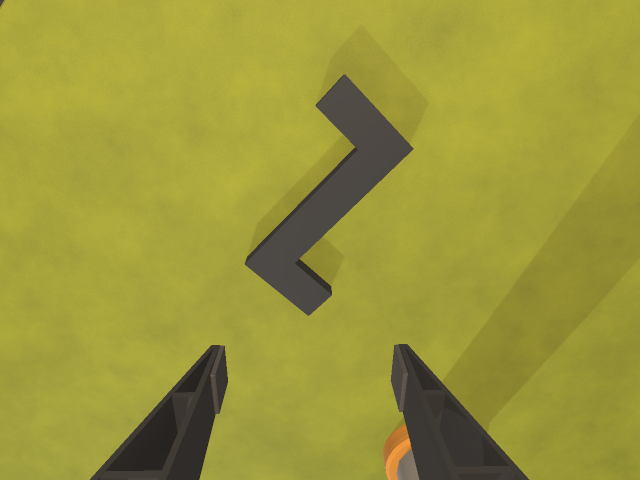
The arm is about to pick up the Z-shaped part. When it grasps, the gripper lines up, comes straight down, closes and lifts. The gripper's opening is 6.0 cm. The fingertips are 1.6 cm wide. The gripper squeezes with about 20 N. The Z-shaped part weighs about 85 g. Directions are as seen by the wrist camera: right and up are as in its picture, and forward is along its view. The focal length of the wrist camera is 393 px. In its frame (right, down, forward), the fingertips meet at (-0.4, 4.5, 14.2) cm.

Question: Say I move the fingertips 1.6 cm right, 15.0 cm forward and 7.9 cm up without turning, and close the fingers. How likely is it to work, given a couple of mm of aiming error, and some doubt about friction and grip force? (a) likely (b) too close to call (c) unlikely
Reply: a

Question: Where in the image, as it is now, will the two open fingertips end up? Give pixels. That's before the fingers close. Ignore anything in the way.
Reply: (296, 193) and (377, 194)
